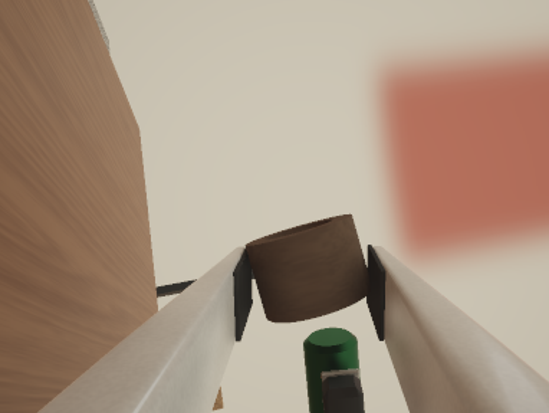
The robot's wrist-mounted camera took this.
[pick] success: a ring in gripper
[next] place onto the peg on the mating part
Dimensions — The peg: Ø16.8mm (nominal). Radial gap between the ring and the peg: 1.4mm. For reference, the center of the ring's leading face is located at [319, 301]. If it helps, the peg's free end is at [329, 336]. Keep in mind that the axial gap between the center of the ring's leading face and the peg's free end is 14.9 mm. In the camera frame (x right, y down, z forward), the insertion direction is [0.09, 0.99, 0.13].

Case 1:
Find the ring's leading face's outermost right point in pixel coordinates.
[372, 286]

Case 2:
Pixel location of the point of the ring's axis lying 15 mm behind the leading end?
[304, 250]

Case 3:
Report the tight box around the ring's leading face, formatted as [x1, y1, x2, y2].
[266, 283, 372, 323]

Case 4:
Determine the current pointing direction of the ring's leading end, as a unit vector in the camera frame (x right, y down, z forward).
[0.27, 0.96, 0.04]

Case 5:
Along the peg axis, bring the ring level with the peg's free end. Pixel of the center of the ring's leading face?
[323, 352]

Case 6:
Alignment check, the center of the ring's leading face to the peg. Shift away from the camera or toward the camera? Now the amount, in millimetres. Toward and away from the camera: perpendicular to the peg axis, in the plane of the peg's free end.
10.5 mm away

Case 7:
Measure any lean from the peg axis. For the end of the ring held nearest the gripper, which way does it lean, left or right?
left

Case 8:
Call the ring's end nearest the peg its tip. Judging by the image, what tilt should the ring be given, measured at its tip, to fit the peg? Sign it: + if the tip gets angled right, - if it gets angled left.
-11°

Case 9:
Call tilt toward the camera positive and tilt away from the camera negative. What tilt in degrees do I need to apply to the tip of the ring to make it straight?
-5°

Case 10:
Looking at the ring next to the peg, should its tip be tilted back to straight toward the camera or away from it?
Its tip should be tilted back away from the camera.
